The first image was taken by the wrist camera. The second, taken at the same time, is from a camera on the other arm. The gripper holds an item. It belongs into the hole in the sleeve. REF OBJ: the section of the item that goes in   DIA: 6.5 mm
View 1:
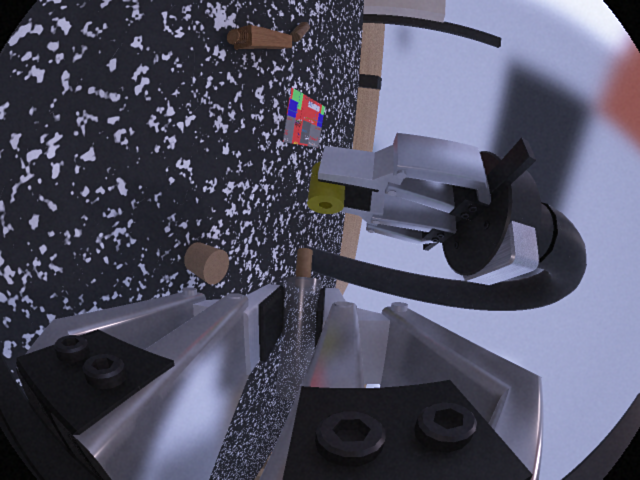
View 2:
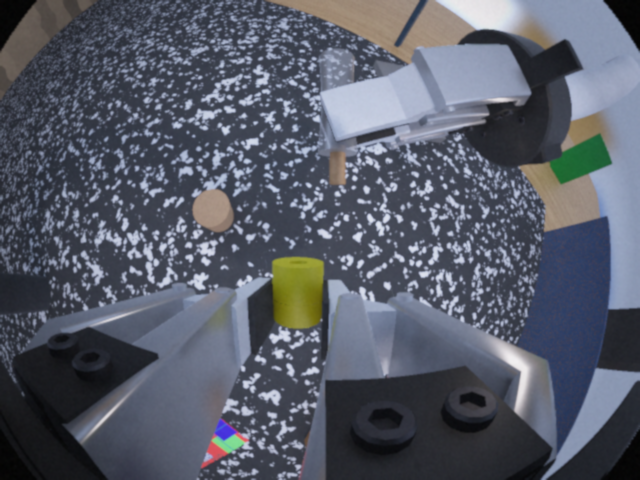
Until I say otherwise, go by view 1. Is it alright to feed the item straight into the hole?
Not yet. Swing the item's rear end 2 degrees left, pivoting on its leading end. Move the item 7.4 mm right and 14.4 mm to the far side. Then guide it straight in.
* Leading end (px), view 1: (305, 250)
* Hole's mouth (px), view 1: (325, 205)
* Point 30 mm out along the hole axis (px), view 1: (320, 258)
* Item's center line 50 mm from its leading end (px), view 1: (297, 367)
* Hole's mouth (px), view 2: (298, 262)
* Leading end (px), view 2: (337, 184)
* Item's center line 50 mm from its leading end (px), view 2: (337, 78)
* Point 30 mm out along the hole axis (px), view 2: (300, 185)
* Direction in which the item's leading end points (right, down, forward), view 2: [-0.01, 0.99, 0.15]
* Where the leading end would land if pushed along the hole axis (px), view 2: (334, 259)
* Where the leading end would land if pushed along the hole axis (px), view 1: (312, 189)
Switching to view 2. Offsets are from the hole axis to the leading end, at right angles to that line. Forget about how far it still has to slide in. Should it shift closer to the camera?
Yes
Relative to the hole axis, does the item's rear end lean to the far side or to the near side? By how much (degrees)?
Near side, 2 degrees
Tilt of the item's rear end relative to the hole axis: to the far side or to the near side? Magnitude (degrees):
Near side, 2 degrees
